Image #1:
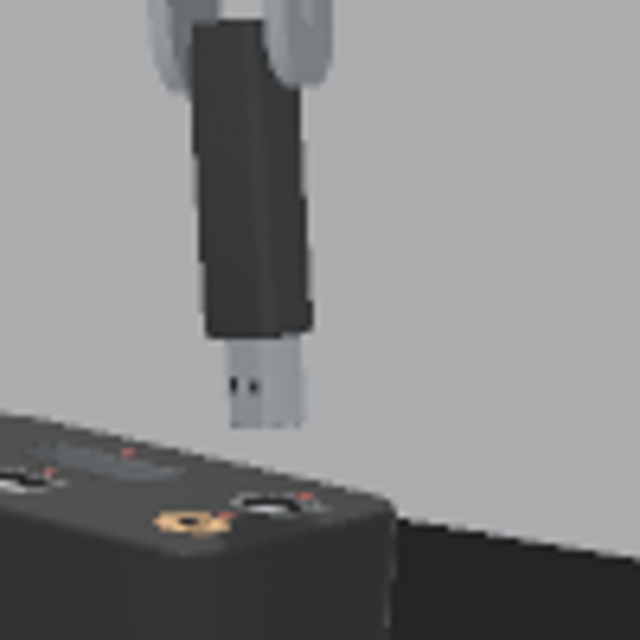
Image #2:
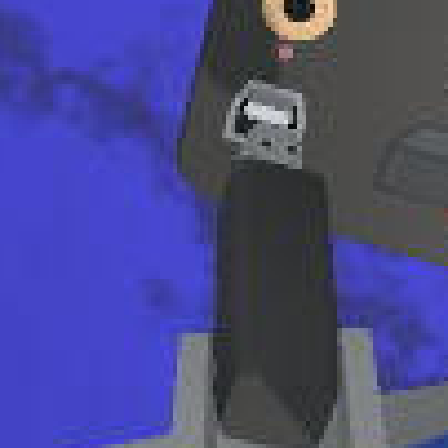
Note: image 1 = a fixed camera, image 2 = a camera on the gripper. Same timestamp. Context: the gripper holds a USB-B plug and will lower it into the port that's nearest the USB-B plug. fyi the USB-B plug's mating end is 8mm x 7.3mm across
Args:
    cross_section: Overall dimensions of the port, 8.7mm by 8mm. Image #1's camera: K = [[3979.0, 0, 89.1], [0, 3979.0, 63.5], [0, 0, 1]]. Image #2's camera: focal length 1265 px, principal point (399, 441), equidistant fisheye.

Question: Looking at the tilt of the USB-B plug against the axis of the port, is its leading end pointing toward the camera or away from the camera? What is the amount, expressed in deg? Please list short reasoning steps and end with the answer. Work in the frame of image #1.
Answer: If it were straight, the USB-B plug would be seen about 78° from end-on
It's seen about 83° from end-on
Its back end leans 83 - 78 = 5° away from the camera, so its leading end points toward the camera
Answer: Toward, 5°

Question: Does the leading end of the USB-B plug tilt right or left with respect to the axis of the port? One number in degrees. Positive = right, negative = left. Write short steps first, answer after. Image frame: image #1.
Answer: Leading end at (264, 425)
50 mm back along its center line: (241, 46)
If it were straight, that would be at (288, 48)
The difference has a component of 47.4 px left
At about 7.67 px/mm, that's 47.4 / 7.67 = 6.2 mm
Its back end leans asin(6.2 / 50) = 7° that way, so its leading end points right
Answer: 7

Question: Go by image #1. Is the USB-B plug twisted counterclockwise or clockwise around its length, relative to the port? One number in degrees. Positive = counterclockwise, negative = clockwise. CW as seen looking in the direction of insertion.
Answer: -3
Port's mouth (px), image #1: (275, 504)
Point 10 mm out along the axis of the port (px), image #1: (279, 429)
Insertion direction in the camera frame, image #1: [-0.06, 0.99, 0.12]
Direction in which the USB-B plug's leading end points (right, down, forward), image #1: [0.06, 1.00, 0.02]
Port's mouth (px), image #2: (267, 117)
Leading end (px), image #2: (270, 148)
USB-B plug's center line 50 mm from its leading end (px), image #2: (276, 392)
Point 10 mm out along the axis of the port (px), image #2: (257, 149)
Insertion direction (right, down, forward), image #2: [0.05, -0.66, 0.75]
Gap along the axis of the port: 10.4 mm
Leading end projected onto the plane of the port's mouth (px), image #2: (281, 114)
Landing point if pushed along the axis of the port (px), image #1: (259, 503)
